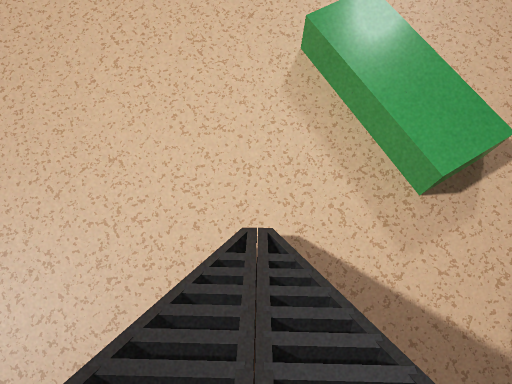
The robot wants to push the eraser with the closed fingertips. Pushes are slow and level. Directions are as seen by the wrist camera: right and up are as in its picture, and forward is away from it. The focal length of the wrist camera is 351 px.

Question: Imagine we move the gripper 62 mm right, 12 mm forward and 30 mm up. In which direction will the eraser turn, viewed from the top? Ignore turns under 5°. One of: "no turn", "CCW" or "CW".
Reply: CCW
